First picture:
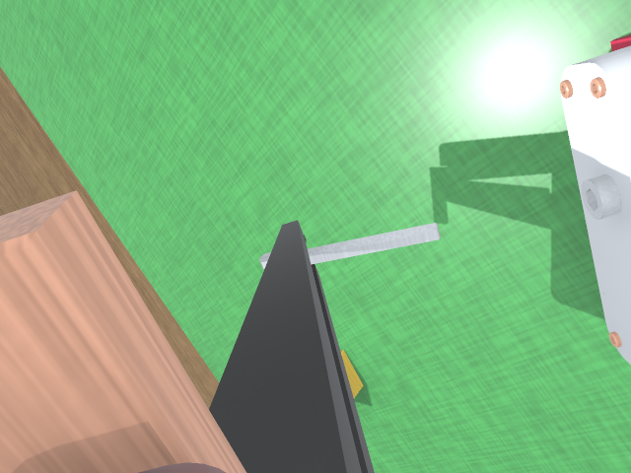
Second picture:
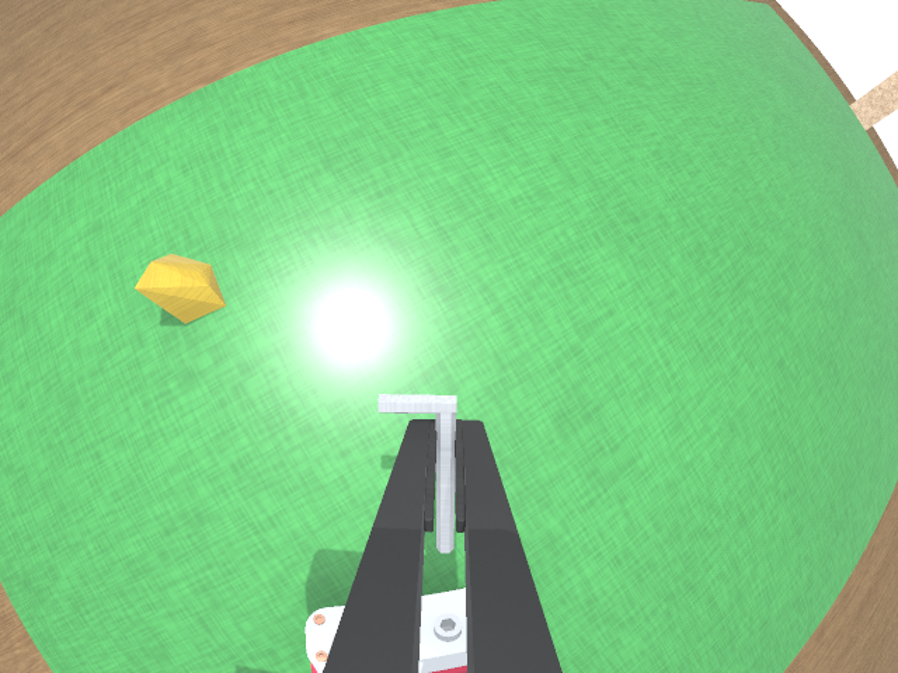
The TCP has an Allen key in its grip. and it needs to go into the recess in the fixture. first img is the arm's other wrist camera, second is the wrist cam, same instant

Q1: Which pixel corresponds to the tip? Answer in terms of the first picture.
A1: [438, 230]
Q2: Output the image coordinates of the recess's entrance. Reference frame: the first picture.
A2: [591, 199]
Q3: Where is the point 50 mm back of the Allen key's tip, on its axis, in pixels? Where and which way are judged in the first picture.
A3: [266, 265]
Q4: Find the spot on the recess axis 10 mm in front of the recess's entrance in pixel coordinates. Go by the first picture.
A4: [549, 212]
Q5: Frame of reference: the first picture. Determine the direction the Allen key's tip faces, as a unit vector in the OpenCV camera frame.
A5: [0.94, -0.20, -0.29]
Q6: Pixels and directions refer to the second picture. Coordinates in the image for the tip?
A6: [445, 549]
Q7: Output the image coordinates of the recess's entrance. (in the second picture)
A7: [447, 624]
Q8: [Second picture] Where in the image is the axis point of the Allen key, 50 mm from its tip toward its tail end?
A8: [446, 400]
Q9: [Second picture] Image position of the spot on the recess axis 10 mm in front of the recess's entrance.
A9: [448, 612]
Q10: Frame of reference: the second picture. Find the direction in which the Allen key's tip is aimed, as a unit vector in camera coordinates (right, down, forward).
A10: [-0.01, 0.97, 0.25]
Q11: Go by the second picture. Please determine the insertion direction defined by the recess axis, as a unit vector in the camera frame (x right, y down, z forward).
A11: [-0.01, 0.90, 0.43]
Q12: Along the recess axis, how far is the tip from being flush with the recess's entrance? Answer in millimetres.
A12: 36 mm
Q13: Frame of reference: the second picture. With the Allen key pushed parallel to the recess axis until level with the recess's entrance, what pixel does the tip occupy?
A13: [444, 604]
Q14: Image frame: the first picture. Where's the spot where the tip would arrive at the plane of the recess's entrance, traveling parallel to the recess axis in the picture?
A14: [574, 190]
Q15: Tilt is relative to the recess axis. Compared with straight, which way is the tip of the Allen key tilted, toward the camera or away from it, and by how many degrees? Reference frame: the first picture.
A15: Toward the camera, 9.9°
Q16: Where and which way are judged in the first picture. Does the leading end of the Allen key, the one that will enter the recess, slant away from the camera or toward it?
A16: toward
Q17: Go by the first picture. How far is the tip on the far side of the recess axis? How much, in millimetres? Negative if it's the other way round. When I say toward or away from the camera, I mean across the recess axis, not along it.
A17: 8
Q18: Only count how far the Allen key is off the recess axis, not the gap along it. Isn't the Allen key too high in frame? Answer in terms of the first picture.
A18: Yes
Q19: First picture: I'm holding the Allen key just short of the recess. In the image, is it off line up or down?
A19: up
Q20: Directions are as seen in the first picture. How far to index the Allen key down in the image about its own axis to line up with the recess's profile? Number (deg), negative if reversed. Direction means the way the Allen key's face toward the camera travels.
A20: -13.4
